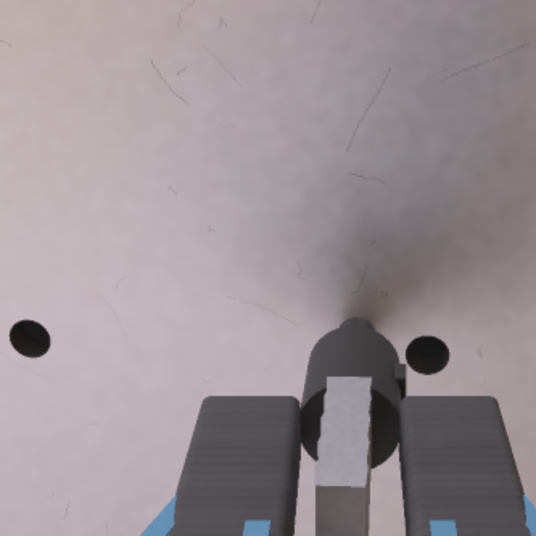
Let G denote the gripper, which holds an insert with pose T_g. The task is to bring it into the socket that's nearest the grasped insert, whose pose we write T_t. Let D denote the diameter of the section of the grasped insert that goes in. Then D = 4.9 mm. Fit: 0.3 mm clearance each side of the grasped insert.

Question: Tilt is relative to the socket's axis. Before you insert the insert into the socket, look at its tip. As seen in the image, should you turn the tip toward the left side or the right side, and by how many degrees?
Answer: The right side, 2 degrees
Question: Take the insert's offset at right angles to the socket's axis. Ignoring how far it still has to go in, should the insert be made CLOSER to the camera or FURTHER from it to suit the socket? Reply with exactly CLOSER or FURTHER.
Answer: FURTHER
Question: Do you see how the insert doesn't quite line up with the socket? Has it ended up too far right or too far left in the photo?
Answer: It's ended up too far left.
